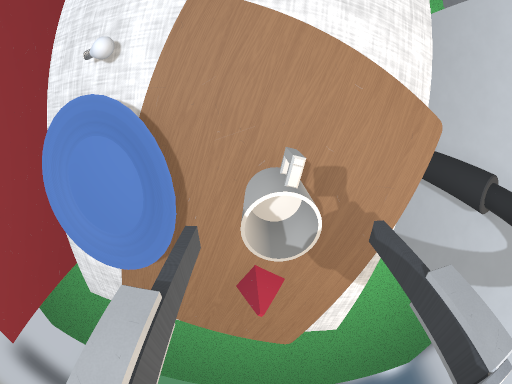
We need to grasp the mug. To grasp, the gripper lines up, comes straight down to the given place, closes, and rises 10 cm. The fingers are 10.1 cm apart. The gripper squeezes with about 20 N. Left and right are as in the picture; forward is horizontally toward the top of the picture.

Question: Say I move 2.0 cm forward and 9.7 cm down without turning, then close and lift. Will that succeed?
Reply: Yes.

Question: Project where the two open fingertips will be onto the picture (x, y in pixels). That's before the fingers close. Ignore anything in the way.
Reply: [222, 160] and [326, 160]
